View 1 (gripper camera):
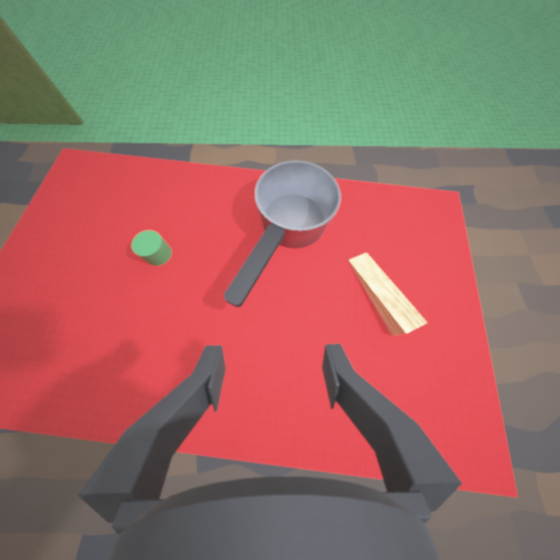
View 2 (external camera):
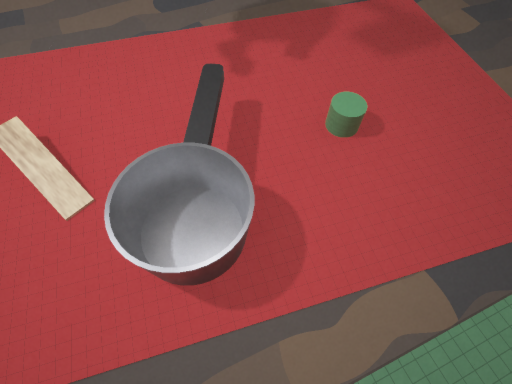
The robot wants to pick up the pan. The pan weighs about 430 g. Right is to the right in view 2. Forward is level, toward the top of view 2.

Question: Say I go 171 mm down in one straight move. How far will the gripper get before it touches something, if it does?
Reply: About 165 mm
